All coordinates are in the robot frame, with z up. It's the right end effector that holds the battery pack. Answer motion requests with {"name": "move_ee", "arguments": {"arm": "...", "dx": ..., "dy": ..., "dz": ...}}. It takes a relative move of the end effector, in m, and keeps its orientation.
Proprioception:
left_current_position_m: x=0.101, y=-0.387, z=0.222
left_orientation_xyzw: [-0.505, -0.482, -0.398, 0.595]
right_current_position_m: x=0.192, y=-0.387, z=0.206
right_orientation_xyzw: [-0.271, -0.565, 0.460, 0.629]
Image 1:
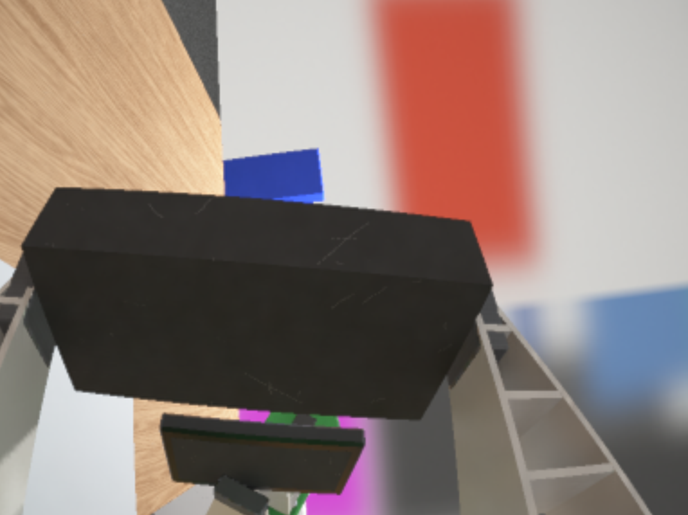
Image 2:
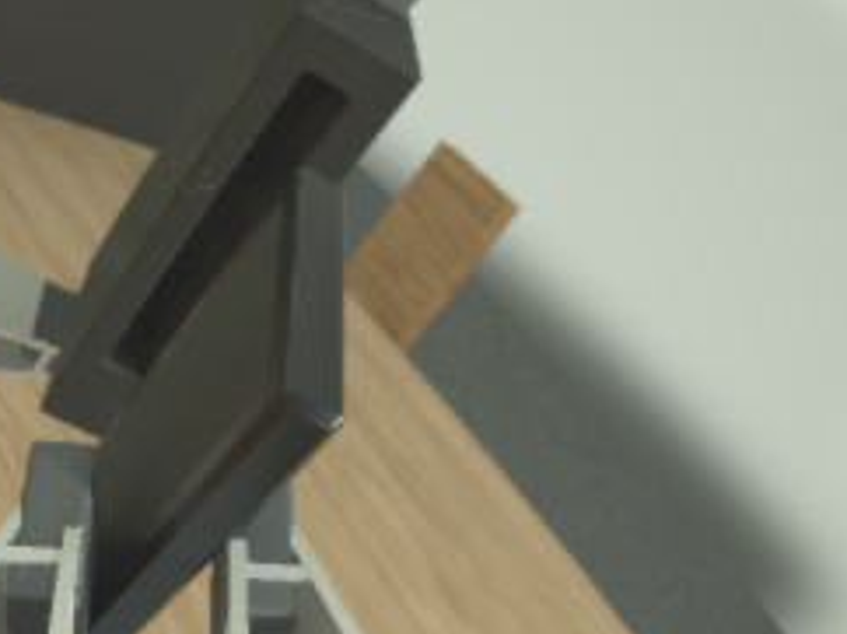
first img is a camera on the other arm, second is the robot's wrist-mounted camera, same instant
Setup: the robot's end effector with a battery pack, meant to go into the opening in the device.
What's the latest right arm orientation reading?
[-0.271, -0.565, 0.460, 0.629]
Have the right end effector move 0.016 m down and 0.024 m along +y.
{"name": "move_ee", "arguments": {"arm": "right", "dx": 0.000, "dy": 0.024, "dz": -0.016}}
